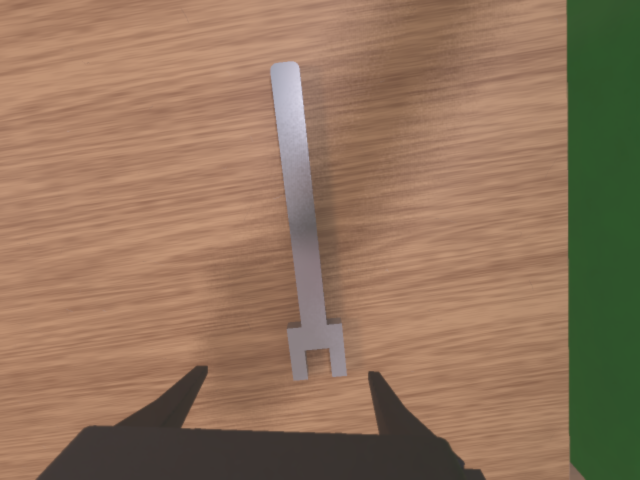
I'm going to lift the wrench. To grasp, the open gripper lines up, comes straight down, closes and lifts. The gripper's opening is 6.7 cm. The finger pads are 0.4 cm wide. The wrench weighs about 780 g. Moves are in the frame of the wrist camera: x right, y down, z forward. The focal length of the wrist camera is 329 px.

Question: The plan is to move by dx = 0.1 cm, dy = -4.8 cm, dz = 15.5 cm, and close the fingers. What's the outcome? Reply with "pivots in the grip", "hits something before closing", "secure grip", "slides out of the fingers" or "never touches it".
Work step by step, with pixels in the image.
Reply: Open fingertips: (268, 246) and (343, 249)
Their height above the table: 0.9 cm
Way in: clear.
The fingers overlap it by 0.4 cm from their tips.
Width at the pads: 2.3 cm
Once gripped, the pads press on it about 10° from head-on.
Weight: about 780 g
Center of mass: (305, 247), 0.1 cm horizontally from the middle of where it's gripped
The pads can hold that.
Answer: secure grip
